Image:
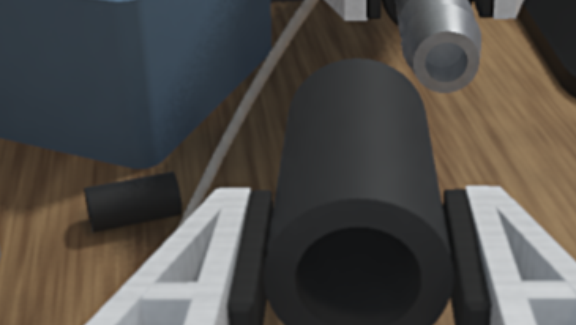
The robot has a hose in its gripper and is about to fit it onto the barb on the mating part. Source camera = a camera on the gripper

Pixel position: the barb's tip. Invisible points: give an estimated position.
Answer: [446, 62]
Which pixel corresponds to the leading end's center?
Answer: [356, 122]
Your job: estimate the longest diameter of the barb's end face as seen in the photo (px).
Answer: 67
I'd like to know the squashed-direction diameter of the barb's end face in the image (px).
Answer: 61
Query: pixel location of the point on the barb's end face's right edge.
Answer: [479, 58]
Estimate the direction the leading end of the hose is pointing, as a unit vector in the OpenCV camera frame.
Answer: [0.03, -0.48, 0.88]
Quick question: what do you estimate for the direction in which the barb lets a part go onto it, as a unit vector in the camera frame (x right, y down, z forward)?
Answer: [0.03, -0.48, 0.88]
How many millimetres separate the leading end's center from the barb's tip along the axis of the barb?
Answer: 8.4 mm
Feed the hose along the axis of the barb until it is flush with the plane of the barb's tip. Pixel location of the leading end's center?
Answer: [356, 94]
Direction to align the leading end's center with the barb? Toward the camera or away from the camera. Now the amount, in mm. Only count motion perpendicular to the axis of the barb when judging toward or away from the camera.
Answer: 2.5 mm toward
